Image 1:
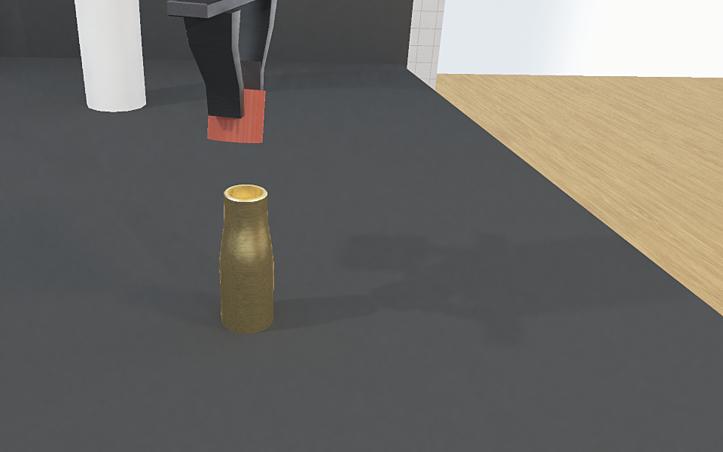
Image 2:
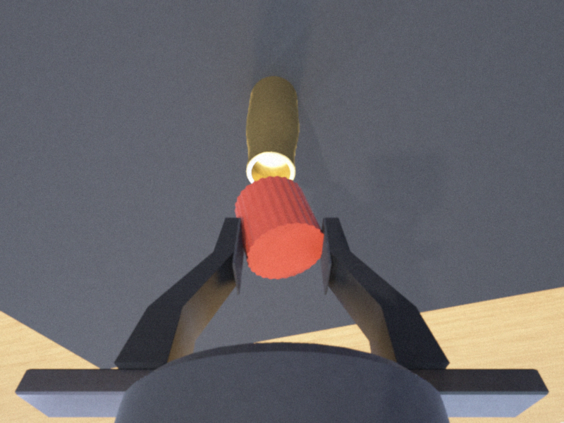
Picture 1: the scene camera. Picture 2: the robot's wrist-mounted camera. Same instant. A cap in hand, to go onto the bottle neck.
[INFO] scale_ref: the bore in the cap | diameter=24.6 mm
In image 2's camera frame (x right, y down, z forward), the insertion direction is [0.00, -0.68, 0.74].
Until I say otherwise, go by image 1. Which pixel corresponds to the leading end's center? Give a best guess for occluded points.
[235, 140]
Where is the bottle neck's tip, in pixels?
[245, 192]
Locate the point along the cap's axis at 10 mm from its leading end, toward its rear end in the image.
[236, 121]
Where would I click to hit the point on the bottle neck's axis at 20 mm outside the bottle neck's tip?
[245, 158]
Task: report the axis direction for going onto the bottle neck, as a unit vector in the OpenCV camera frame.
[-0.06, 0.90, 0.43]
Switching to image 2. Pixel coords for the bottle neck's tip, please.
[270, 173]
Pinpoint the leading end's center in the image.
[269, 204]
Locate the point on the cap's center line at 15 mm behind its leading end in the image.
[278, 229]
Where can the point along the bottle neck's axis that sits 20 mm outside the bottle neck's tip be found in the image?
[269, 199]
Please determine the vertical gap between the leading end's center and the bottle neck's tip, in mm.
29.7 mm
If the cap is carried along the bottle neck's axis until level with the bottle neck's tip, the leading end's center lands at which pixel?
[271, 163]
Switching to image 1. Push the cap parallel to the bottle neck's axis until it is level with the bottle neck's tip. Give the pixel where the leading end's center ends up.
[236, 190]
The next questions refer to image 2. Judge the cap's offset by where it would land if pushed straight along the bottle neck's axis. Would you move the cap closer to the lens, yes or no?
No
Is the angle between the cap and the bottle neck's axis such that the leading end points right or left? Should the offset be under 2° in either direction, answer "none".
left
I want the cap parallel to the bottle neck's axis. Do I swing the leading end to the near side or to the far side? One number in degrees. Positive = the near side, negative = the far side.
1.3
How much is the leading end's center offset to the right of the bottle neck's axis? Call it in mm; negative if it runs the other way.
0.2
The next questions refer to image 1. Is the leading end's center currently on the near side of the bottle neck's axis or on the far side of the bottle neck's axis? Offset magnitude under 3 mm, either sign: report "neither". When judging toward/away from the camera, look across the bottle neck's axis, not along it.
neither
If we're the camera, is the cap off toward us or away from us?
away from us
